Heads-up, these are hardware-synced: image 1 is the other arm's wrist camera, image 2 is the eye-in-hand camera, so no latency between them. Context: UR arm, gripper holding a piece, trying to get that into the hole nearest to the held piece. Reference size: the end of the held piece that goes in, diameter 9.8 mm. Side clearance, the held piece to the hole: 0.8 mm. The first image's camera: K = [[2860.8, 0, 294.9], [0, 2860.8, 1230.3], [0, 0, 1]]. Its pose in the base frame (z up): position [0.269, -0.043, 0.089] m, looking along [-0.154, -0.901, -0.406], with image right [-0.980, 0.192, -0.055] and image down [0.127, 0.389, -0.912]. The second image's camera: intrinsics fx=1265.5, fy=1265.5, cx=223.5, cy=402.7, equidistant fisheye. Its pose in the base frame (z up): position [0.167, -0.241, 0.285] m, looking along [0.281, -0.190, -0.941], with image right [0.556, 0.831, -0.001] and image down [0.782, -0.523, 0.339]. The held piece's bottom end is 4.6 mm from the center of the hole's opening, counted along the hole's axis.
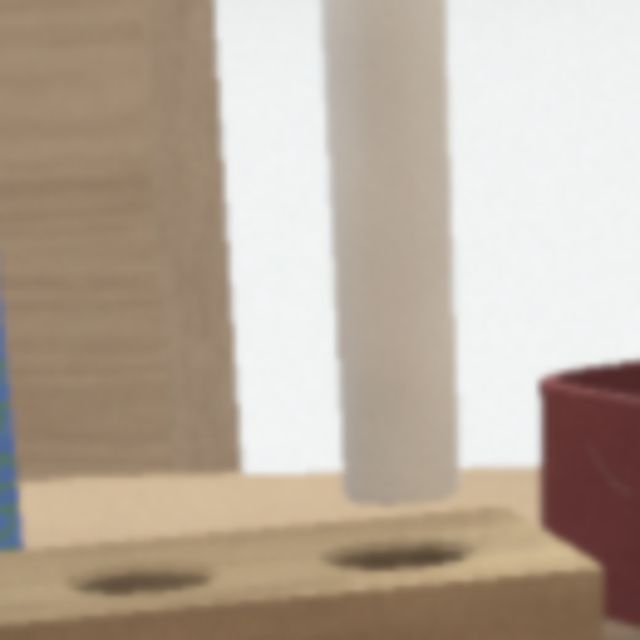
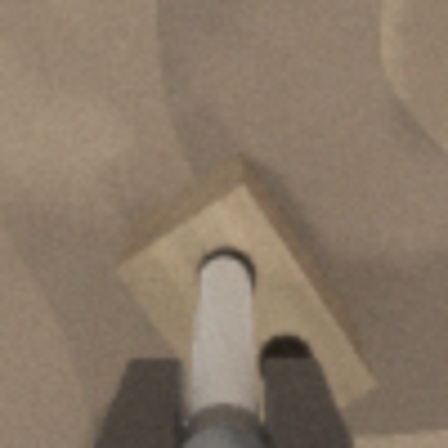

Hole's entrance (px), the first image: [398, 554]
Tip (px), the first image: [402, 496]
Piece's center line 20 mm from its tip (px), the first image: [392, 238]
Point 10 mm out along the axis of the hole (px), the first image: [393, 429]
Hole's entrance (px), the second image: [227, 276]
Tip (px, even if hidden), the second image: [224, 281]
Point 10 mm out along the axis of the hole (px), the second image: [227, 289]
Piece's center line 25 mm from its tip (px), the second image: [224, 316]
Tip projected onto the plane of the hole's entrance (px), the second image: [224, 275]
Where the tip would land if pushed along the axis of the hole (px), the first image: [404, 552]
